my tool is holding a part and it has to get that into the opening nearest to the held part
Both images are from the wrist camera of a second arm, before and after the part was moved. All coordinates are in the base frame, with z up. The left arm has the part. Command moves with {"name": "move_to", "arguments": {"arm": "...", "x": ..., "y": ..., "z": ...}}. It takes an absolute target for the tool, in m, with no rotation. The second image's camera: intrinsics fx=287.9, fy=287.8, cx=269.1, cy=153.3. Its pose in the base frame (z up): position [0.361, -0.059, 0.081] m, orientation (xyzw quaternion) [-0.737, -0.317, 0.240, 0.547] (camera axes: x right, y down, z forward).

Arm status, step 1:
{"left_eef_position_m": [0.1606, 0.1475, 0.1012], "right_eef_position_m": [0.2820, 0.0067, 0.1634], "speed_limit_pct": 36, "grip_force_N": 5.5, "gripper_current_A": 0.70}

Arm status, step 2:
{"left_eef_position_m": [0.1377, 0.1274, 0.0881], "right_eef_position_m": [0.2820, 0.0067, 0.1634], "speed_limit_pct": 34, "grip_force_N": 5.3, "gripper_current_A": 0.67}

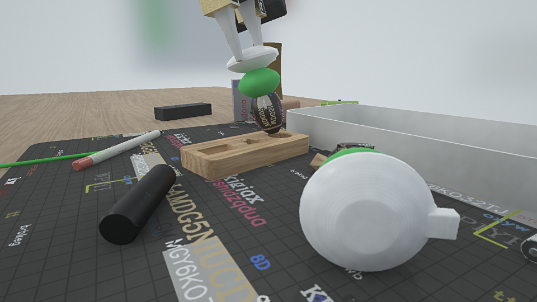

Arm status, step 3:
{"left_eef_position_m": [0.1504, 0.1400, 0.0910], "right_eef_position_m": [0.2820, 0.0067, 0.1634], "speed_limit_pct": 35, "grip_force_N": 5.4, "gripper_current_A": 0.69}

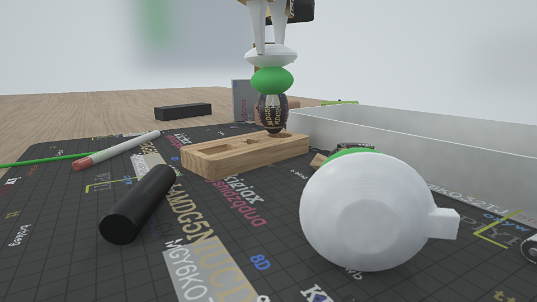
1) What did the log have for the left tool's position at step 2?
[0.1377, 0.1274, 0.0881]
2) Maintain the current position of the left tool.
{"name": "move_to", "arguments": {"arm": "left", "x": 0.1504, "y": 0.1400, "z": 0.0910}}
